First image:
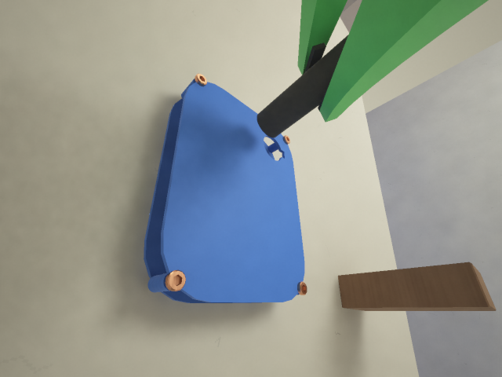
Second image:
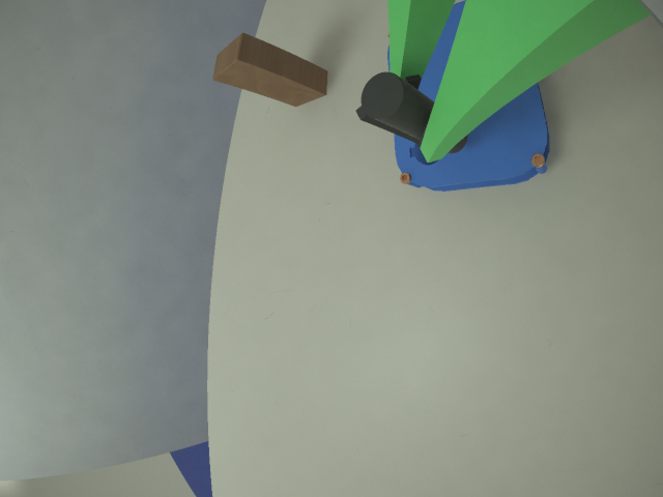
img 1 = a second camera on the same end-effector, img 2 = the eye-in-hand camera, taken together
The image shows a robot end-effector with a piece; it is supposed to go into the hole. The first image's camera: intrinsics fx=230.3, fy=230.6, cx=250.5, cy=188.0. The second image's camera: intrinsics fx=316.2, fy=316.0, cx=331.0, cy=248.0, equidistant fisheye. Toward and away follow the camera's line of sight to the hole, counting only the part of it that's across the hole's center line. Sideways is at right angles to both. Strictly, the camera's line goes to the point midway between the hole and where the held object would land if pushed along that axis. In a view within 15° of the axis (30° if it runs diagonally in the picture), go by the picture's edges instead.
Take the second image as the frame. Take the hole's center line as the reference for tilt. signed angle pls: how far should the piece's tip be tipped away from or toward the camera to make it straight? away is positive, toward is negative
-4°
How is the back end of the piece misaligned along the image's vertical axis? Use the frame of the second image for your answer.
Tilted down
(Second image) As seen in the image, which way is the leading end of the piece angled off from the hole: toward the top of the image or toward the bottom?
top
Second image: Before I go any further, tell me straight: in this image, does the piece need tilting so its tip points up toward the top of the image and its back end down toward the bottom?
No
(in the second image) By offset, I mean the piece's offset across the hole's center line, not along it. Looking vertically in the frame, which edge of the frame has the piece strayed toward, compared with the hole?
The top edge
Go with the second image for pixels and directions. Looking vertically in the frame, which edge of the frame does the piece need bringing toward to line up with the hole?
The bottom edge
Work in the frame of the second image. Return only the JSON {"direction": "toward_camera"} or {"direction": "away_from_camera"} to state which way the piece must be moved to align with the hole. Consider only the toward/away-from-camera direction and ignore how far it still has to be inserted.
{"direction": "away_from_camera"}
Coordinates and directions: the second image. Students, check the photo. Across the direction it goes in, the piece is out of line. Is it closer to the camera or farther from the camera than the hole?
Closer
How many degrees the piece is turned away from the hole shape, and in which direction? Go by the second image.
23° counterclockwise
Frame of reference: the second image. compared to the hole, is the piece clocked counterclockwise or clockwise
counterclockwise
